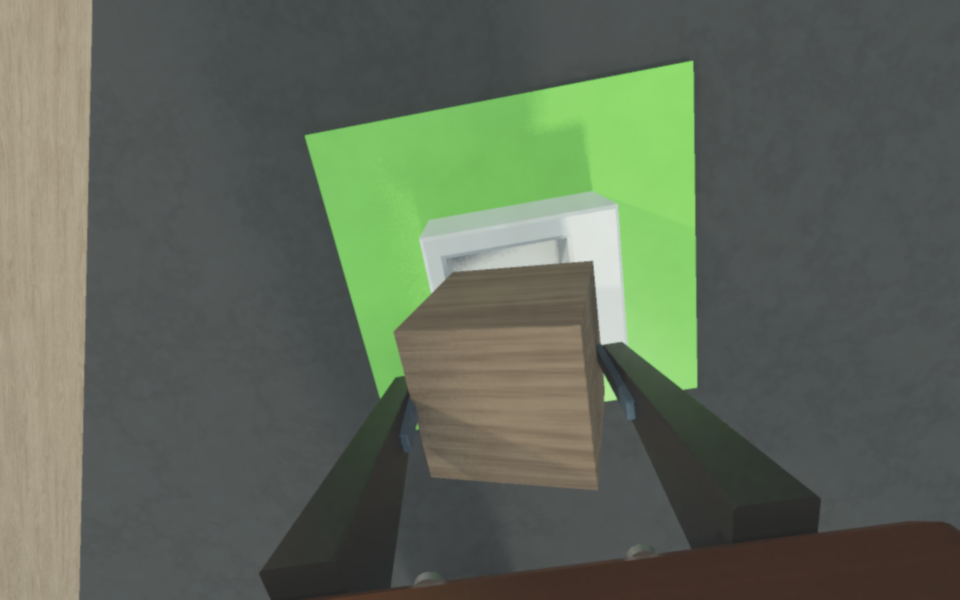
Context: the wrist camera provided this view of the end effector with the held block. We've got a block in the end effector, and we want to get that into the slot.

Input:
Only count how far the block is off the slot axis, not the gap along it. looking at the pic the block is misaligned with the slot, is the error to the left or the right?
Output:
to the right
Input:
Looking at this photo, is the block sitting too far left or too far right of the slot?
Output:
It's sitting too far right.
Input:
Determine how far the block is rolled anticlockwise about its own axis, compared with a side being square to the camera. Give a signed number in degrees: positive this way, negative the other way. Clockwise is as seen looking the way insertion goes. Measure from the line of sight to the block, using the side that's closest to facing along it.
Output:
+28
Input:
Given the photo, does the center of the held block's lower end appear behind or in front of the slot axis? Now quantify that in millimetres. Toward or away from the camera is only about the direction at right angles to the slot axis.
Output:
in front, 1.5 mm
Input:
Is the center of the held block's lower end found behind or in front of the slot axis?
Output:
in front
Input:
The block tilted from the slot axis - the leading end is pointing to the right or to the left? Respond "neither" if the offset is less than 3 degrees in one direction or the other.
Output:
right
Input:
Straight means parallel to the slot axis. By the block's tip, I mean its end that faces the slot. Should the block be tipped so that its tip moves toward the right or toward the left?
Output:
Its tip should move toward the left.
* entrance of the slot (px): [515, 306]
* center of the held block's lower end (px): [529, 330]
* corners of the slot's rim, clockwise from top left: [445, 259], [567, 238], [580, 349], [467, 367]
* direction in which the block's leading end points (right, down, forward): [0.29, -0.38, 0.88]
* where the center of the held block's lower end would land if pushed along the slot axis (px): [521, 301]
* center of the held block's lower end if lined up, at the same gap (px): [521, 335]
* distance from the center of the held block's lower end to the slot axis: 3.7 mm
